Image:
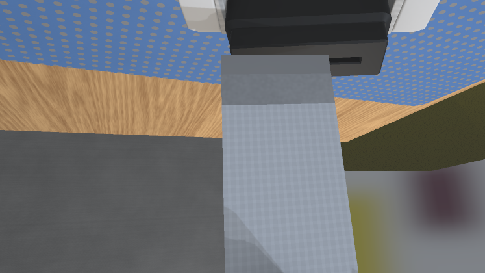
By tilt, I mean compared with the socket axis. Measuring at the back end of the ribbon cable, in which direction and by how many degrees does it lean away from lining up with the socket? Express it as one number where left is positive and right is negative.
-4°
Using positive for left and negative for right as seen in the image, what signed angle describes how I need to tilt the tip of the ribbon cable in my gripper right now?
-4°
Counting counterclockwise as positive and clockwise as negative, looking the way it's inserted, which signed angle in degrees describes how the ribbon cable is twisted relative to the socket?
-12°
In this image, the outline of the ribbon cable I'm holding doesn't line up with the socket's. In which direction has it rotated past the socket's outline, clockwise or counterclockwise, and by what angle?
Clockwise, 12°.
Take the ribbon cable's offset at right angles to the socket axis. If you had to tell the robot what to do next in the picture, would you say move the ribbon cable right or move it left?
I'd say move it right.
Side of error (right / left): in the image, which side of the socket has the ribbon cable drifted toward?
Left
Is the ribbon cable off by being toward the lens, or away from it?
Toward the lens, 7.0 mm.
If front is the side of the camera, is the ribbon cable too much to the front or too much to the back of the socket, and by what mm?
Too much to the front, 7.0 mm.
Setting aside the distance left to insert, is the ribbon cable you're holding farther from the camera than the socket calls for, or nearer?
Nearer
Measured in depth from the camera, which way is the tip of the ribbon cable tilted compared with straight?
Toward the camera
